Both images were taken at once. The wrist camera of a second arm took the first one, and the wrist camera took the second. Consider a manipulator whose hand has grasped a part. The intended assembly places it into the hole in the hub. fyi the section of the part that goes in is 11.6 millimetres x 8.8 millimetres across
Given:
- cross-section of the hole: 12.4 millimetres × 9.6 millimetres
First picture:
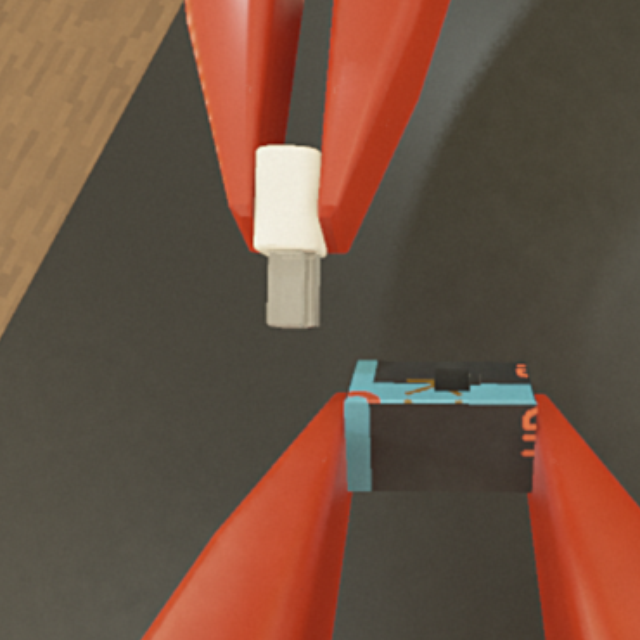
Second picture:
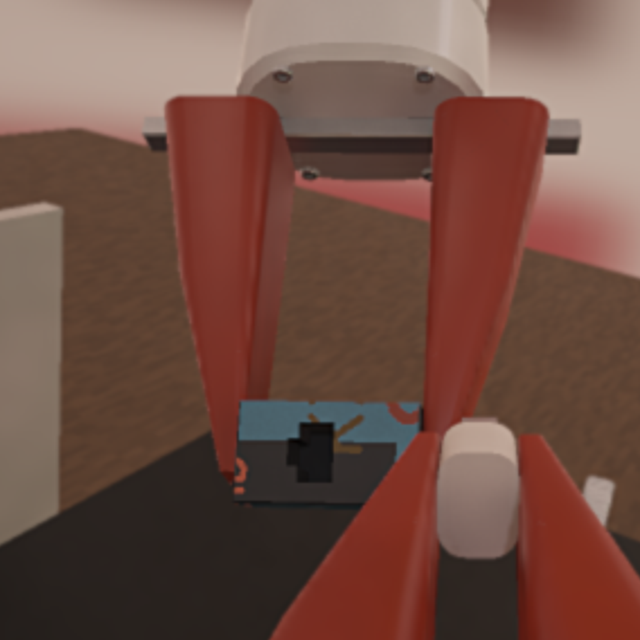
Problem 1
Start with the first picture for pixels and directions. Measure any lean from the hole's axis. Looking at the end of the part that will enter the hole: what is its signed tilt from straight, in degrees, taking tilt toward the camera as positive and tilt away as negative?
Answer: 21°
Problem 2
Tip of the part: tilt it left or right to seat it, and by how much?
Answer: Right by 2°
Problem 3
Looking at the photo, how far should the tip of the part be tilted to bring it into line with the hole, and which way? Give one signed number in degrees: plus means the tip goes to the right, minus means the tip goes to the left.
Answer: 2°
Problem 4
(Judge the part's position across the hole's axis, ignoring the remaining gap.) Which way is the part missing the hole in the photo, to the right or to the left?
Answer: It's missing it to the left.
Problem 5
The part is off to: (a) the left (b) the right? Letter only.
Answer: a
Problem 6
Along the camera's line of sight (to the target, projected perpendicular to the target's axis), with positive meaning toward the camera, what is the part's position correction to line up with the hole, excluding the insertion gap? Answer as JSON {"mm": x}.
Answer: {"mm": 3}
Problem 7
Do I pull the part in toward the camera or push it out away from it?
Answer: Pull it in toward the camera, 3 mm.
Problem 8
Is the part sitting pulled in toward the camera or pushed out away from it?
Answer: Pushed out away from the camera, 3 mm.
